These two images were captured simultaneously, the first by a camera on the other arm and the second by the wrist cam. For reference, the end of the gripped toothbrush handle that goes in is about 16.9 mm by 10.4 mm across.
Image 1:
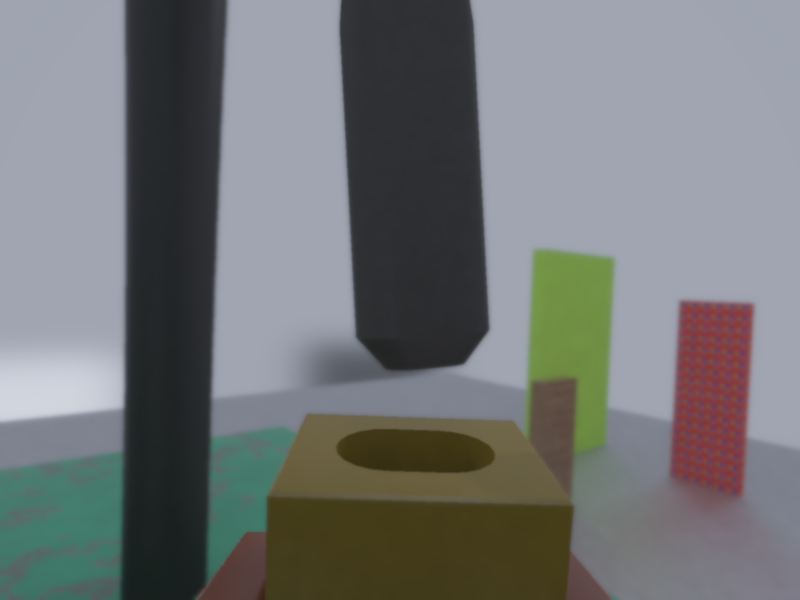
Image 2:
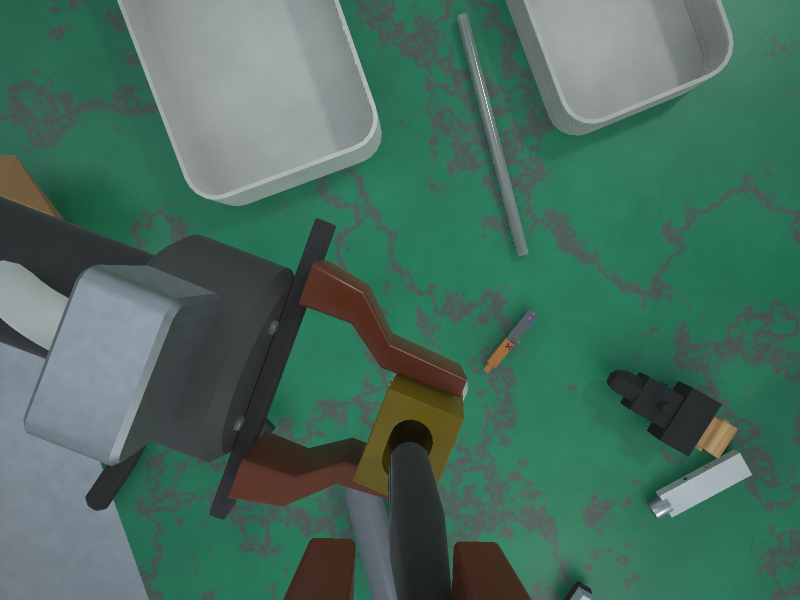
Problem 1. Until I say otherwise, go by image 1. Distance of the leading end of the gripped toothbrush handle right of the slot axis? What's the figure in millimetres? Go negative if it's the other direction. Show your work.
Leading end at (425, 365), slot at (415, 448)
Gap along the axis ≈ 10.0 mm
Pushed straight in, it lands at (421, 444)
Its miss has a component of 5.4 px right
Scale that way ≈ 8.11 px/mm
Offset = 5.4 / 8.11 = 0.7 mm
Answer: 0.7

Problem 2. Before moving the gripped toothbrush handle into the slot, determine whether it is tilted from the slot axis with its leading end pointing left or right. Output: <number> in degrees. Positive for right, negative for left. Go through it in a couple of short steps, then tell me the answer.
Leading end at (425, 365)
30 mm back along its center line: (412, 121)
If it were straight, that would be at (438, 112)
The difference has a component of 25.8 px left
At about 8.39 px/mm, that's 25.8 / 8.39 = 3.1 mm
Its rear end leans asin(3.1 / 30) = 6° that way, so its leading end points right
Answer: 6

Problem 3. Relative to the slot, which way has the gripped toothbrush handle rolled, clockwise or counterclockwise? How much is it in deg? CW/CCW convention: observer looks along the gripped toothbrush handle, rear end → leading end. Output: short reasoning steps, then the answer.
Across its leading end, its midline runs from (385, 369) to (462, 362)
Matched to the slot, that would run from (384, 368) to (465, 363)
So it's rolled about 16° counterclockwise
Answer: 16° counterclockwise

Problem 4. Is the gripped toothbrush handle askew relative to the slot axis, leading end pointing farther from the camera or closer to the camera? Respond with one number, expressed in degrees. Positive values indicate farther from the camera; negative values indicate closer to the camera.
-6

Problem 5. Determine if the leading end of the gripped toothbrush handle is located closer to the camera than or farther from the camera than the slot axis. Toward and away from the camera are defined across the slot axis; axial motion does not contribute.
farther

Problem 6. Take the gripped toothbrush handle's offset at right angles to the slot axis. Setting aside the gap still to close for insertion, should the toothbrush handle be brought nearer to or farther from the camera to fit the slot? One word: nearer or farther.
nearer
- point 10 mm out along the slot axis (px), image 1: (419, 368)
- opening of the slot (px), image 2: (407, 451)
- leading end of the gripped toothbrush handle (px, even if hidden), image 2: (407, 468)
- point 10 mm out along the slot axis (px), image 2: (403, 463)
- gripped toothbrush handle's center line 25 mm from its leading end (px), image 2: (412, 504)
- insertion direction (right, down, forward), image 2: [0.11, -0.06, 0.99]
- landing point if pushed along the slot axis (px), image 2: (410, 455)

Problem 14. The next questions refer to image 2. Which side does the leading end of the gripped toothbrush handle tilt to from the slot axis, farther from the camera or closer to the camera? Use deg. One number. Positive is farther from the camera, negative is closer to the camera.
5

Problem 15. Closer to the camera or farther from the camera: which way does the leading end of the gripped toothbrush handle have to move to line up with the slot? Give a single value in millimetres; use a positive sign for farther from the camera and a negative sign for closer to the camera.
-1.0

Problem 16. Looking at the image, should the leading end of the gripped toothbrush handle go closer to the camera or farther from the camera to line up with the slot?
closer

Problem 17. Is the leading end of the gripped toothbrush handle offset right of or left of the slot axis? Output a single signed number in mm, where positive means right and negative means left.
1.4
